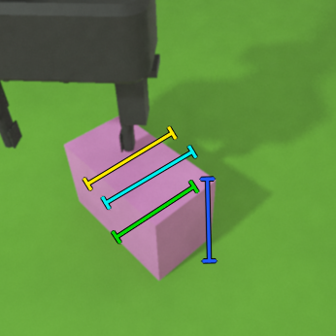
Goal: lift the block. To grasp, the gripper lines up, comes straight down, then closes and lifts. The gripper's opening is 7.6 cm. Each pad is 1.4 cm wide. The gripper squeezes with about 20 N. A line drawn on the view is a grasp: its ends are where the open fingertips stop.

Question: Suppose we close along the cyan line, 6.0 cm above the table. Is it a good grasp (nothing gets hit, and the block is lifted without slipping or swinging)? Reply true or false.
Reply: true
